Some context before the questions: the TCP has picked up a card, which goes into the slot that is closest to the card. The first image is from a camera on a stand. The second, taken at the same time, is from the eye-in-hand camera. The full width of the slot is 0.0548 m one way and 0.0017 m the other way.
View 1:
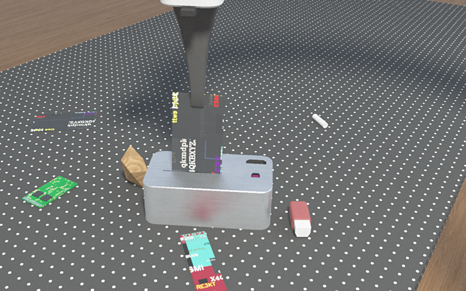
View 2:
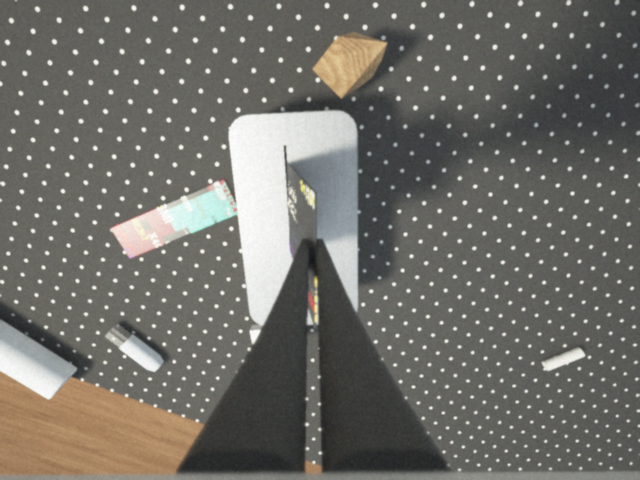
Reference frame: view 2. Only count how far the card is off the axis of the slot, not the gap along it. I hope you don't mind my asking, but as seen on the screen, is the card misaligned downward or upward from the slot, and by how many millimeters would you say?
Downward, 9.4 mm
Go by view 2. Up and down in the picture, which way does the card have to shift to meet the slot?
Up
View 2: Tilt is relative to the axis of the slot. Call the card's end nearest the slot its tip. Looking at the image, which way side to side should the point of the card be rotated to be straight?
Right
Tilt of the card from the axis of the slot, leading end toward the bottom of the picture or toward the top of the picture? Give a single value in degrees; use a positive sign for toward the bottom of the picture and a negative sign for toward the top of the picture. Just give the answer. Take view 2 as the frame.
-0.6
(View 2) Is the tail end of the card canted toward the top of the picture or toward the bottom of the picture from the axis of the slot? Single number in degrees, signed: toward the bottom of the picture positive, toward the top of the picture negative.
0.6
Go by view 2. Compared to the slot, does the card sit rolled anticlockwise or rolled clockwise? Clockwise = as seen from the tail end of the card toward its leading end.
Clockwise
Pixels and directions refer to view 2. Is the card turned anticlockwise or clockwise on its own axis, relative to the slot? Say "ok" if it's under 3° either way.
ok
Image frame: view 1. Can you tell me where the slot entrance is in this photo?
(187, 171)
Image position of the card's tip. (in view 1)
(196, 171)
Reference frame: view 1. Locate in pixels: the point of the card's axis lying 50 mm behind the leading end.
(197, 127)
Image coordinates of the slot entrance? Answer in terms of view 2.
(288, 192)
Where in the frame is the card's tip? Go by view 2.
(288, 208)
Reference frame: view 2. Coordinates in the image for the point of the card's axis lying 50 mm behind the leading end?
(301, 234)
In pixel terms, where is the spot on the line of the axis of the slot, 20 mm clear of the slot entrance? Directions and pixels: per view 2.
(285, 200)
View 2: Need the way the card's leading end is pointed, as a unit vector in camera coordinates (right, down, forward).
[-0.18, -0.33, 0.93]
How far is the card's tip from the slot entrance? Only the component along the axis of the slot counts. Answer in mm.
0.5 mm
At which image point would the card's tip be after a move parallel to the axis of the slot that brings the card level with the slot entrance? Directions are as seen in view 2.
(289, 208)
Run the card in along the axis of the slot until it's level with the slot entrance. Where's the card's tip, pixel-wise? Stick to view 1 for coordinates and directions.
(196, 172)
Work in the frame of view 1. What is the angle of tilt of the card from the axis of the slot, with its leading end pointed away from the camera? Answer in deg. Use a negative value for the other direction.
-9.8
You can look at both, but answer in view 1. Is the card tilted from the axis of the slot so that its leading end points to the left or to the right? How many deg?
Left, 2.5°
